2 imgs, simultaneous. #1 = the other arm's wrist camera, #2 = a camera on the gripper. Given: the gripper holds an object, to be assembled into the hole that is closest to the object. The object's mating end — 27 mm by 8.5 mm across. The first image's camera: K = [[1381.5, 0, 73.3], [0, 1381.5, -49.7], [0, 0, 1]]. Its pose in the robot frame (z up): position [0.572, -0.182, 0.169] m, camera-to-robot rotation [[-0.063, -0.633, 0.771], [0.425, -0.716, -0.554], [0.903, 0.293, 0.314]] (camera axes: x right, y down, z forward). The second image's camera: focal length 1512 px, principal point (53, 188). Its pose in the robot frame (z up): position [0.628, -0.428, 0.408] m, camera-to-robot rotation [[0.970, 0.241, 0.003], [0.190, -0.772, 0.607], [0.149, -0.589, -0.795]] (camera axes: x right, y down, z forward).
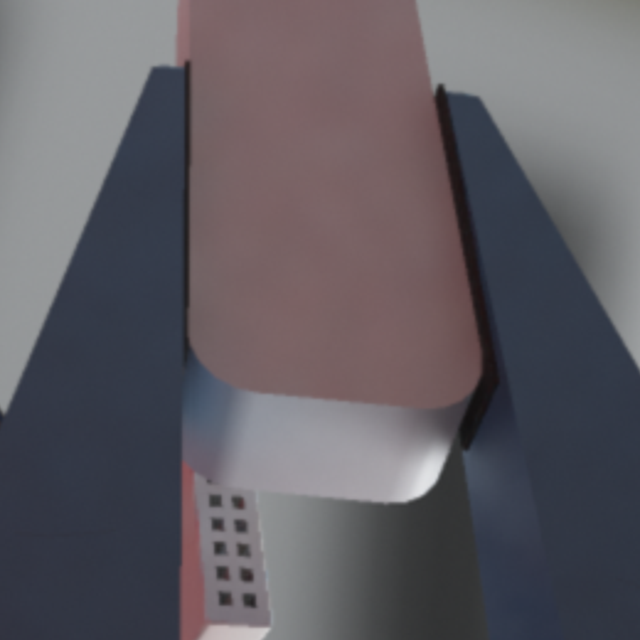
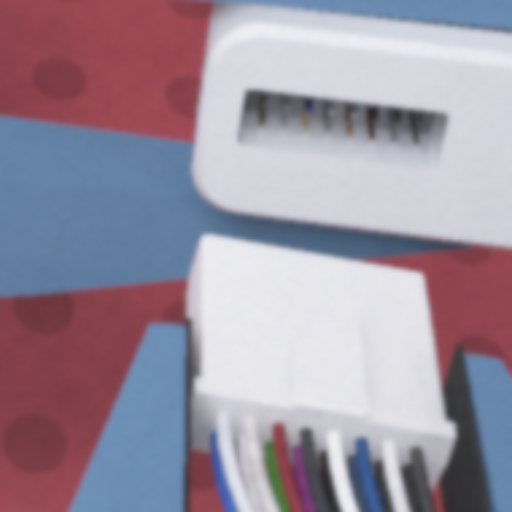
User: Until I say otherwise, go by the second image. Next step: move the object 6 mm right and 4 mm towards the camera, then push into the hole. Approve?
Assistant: No. Tilt the object's rear end 10 degrees towards the camera, pivoting on its leading end. Twist it 6 degrees counterclockwise, as seen from its rear end. Then make that move, and slide it straight in.
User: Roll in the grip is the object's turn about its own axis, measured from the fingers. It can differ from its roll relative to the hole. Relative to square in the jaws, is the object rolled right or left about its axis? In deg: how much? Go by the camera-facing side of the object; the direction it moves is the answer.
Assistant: 6 degrees right
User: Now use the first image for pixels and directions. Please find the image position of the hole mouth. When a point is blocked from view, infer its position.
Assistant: (309, 347)
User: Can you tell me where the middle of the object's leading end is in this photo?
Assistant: (228, 513)
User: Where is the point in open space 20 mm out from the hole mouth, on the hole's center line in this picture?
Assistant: (282, 443)
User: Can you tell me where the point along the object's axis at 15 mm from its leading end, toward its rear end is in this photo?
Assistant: (195, 563)
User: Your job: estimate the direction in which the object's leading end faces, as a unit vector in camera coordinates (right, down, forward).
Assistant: [0.21, -0.72, -0.66]
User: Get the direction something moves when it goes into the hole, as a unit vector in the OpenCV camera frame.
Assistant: [0.06, -0.77, -0.63]
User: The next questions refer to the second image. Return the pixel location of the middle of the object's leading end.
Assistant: (304, 278)
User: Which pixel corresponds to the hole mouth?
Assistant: (341, 129)
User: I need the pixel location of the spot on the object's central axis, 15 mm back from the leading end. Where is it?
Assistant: (310, 369)
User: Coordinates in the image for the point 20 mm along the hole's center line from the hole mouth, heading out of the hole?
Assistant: (348, 204)
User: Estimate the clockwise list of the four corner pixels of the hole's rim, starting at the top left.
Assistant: (244, 87), (450, 112), (436, 170), (235, 144)
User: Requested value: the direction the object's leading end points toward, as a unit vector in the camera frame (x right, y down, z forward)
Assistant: [0.08, -0.63, 0.77]
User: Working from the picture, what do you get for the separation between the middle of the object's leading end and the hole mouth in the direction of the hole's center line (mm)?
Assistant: 29
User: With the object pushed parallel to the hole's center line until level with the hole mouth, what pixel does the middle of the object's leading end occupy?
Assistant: (300, 160)
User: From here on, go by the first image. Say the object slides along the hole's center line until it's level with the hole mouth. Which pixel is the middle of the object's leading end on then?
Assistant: (261, 378)
